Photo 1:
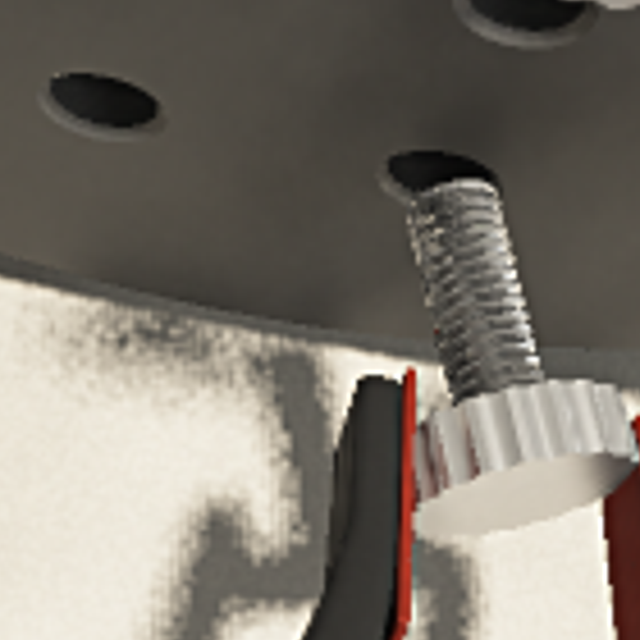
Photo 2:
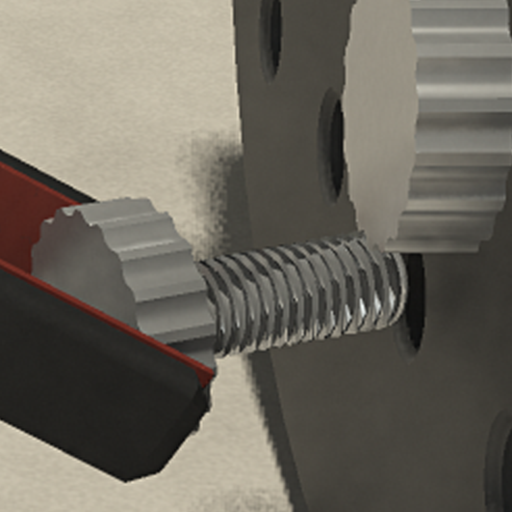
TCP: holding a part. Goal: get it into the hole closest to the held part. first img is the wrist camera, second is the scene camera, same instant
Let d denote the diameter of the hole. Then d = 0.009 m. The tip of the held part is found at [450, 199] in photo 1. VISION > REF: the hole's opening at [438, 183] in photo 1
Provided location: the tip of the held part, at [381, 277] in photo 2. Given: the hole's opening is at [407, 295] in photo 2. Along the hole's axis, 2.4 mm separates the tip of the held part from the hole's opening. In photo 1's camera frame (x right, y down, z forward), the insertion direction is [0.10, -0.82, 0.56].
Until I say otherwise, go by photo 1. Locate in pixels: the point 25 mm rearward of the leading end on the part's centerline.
[520, 485]
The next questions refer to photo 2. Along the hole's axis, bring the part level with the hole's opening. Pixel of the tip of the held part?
[412, 277]
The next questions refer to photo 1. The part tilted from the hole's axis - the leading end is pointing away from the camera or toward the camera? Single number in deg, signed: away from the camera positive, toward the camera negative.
-3
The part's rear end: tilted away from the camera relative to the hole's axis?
yes
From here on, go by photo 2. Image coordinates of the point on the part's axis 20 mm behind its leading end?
[153, 319]
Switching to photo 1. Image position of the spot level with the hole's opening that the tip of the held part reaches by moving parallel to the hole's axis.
[454, 174]
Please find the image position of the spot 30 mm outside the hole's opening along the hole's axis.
[388, 521]
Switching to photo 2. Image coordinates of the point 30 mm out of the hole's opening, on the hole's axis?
[26, 294]
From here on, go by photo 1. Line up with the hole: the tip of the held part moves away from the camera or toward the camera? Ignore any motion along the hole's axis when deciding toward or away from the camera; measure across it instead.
away
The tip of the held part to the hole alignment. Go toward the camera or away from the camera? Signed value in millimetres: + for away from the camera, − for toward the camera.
1.9
